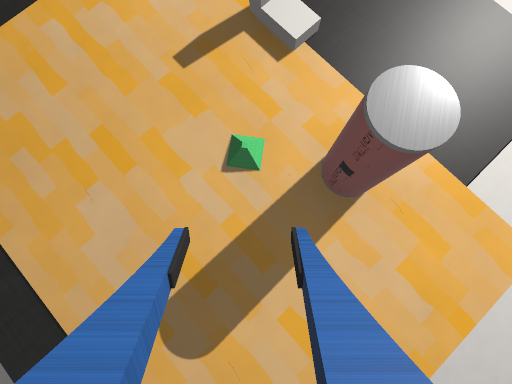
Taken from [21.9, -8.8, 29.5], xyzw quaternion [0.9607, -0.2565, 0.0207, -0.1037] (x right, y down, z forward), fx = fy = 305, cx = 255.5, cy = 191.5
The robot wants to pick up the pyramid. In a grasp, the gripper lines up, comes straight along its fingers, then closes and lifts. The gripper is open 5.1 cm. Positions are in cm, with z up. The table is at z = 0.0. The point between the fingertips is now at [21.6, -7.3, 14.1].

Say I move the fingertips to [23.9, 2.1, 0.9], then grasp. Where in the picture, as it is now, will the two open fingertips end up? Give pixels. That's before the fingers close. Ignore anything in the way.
[196, 149] and [248, 149]

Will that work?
No

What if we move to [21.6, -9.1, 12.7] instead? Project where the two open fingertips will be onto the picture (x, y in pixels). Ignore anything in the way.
[210, 264] and [305, 264]

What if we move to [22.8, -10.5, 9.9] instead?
[245, 274] and [327, 274]

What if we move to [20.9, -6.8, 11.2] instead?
[185, 236] and [271, 236]

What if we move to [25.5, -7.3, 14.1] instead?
[256, 196] and [355, 195]
